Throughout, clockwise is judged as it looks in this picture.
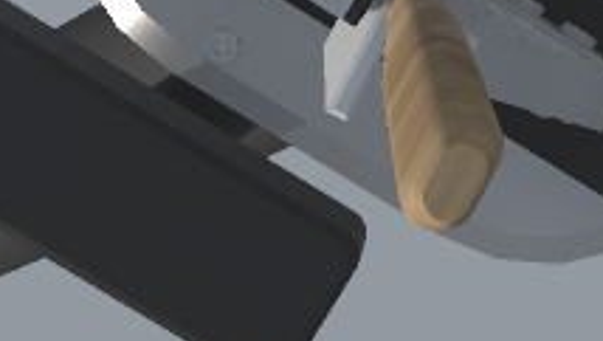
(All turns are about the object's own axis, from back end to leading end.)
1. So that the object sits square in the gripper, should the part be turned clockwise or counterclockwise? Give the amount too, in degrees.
Clockwise, 3 degrees
